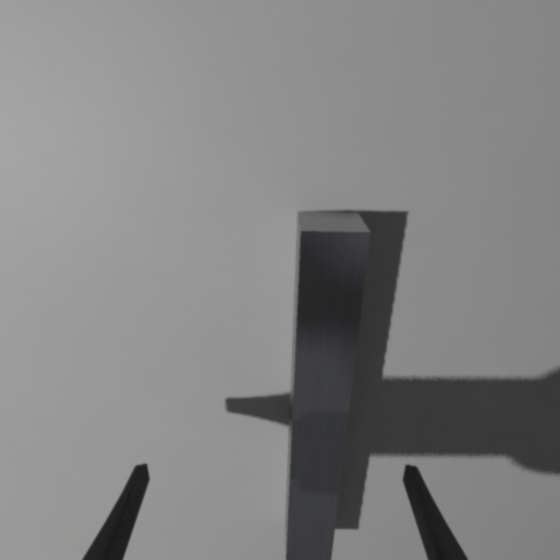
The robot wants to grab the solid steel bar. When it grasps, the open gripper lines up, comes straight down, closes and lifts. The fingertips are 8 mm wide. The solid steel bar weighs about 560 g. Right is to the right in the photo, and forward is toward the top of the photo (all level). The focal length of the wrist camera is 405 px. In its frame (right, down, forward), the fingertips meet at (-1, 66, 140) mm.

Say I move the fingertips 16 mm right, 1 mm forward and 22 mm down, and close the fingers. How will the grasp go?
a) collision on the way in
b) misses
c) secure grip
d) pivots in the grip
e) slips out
c

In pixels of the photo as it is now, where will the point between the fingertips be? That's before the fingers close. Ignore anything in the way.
(317, 421)

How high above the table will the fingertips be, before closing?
13 mm

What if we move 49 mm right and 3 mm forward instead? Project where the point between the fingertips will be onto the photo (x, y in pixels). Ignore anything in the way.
(417, 465)
